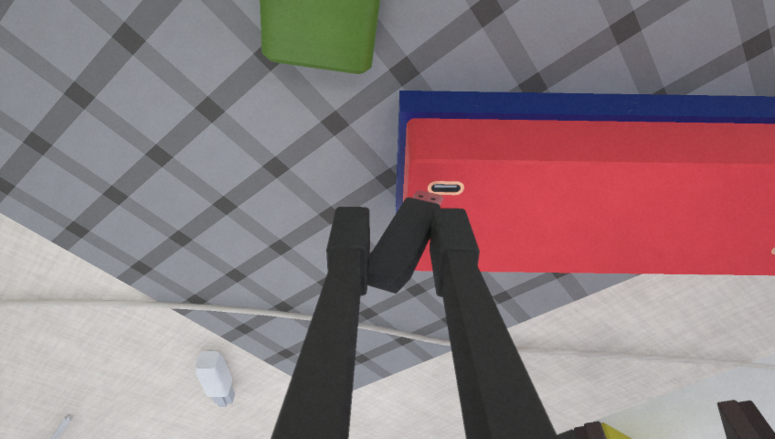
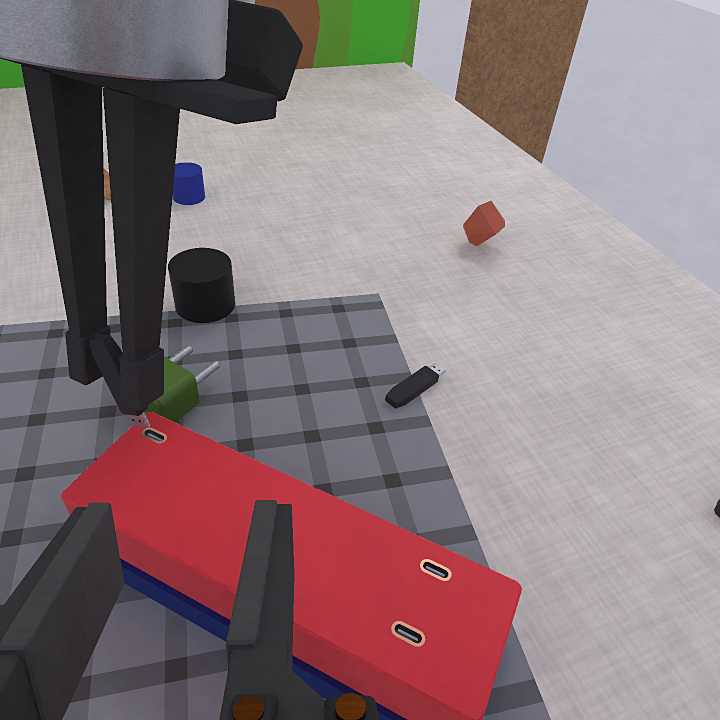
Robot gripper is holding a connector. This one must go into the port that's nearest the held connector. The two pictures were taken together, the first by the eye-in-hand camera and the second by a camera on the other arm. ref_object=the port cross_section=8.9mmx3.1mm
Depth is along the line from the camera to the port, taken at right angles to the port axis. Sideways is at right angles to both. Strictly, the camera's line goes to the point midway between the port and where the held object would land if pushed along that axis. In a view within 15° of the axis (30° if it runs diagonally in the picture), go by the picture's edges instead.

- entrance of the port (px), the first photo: [445, 188]
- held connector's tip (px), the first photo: [429, 195]
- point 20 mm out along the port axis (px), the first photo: [453, 233]
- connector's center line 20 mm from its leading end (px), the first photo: [408, 234]
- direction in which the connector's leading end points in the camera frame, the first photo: [0.35, -0.54, 0.76]
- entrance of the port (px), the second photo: [154, 435]
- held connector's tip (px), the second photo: [142, 425]
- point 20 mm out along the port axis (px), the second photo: [145, 400]
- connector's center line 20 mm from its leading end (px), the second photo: [121, 382]
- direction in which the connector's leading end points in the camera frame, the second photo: [0.21, 0.85, 0.48]
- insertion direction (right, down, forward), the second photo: [-0.06, 0.73, 0.68]
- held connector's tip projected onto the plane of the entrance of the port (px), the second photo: [143, 431]
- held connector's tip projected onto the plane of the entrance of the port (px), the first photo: [428, 188]
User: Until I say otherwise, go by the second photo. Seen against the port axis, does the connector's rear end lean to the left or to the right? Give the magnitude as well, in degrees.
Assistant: 9° left
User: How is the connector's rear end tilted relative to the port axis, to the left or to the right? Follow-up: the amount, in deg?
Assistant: 9° left
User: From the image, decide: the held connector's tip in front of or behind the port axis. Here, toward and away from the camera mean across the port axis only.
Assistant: behind
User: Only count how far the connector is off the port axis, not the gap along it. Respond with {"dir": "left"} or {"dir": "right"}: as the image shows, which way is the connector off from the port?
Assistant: {"dir": "left"}
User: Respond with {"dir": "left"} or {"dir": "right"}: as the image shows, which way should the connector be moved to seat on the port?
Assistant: {"dir": "right"}
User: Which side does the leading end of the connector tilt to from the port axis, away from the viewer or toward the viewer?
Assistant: toward
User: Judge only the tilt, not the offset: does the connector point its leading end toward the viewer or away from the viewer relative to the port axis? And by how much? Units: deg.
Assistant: 19° toward
